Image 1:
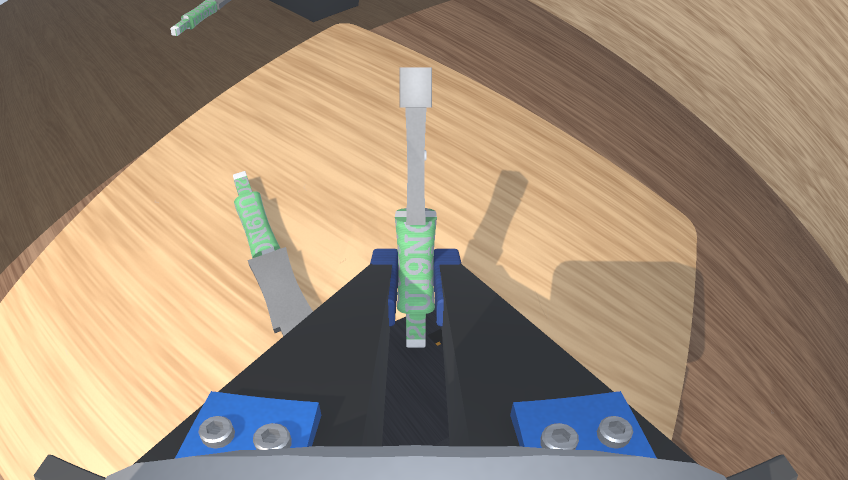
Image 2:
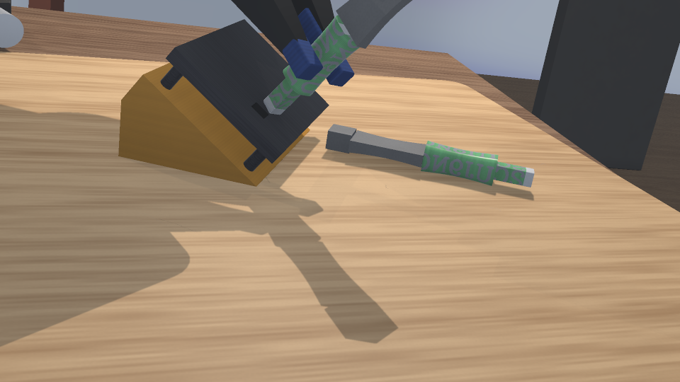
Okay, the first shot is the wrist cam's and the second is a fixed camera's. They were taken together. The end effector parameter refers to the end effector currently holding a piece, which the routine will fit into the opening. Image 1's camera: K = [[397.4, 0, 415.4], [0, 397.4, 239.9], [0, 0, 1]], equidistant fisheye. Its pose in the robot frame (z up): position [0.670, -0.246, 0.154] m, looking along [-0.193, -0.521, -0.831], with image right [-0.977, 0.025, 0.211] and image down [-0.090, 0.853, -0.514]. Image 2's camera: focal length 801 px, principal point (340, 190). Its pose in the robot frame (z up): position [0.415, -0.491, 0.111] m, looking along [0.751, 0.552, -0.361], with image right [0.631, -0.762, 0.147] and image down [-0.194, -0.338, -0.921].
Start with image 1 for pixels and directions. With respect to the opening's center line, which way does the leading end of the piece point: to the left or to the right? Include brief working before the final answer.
Leading end at (415, 341)
50 mm back along its center line: (415, 203)
If it were straight, that would be at (398, 209)
The difference has a component of 18.0 px to the right
At about 3.49 px/mm, that's 18.0 / 3.49 = 5.2 mm
Its rear end leans asin(5.2 / 50) = 6° that way, so its leading end points to the left
Final answer: left

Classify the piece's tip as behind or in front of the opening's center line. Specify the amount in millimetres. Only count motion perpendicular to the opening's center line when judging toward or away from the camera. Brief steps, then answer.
Image 1: leading end at (415, 341), opening at (440, 336)
Image 2: leading end at (271, 108), opening at (260, 110)
Let g be the gap along the axis, d the offset away from image 1's camera, and s the offset to the right in image 1
s ≈ -8.7 mm
In image 1 it looks -1.2 mm out along the axis: 0.75 g + 0.66 d + 0.03 s = -1.2
In image 2 it looks 3.8 mm out along the axis: 0.93 g - 0.2 d - 0.33 s = 3.8
Solving: g = 0.6 mm, d = -2.1 mm
Final answer: in front, 2.1 mm

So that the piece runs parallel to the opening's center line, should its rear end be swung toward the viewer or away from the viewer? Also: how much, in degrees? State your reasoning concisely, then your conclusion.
Leading end at (415, 341)
50 mm back along its center line: (415, 203)
If it were straight, that would be at (398, 209)
The difference has a component of 5.4 px away from the viewer
At about 1.33 px/mm, that's 5.4 / 1.33 = 4.1 mm
Its rear end leans asin(4.1 / 50) = 5° that way, so its leading end points toward the viewer
Final answer: toward, 5°

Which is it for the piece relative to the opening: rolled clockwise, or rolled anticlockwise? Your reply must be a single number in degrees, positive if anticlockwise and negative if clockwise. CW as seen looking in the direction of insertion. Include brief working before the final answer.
Across its leading end, its midline runs from (406, 341) to (425, 341)
Matched to the opening, that would run from (407, 344) to (423, 339)
So it's rolled about 30° clockwise
Final answer: -30
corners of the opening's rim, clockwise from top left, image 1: (426, 335), (442, 327), (453, 337), (437, 345)
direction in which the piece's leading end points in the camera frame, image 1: [0.00, 0.92, 0.39]
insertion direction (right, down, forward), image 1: [0.10, 0.88, 0.46]
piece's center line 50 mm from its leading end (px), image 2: (357, 23)
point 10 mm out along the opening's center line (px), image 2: (276, 92)
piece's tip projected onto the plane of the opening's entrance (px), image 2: (270, 109)
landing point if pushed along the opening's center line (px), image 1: (416, 343)

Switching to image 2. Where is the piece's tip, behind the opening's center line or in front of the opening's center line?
behind
